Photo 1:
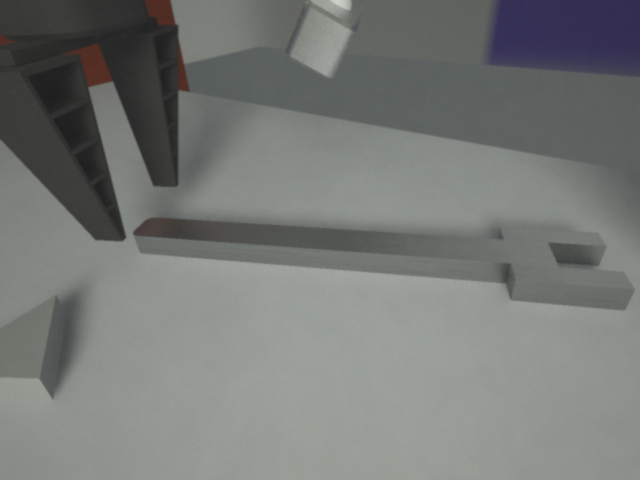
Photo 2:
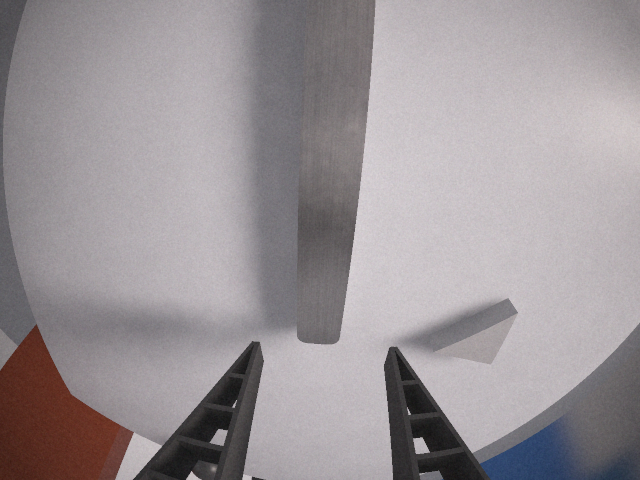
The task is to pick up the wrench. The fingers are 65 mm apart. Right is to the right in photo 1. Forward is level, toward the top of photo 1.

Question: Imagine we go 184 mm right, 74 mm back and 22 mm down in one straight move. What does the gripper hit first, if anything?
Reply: The wrench
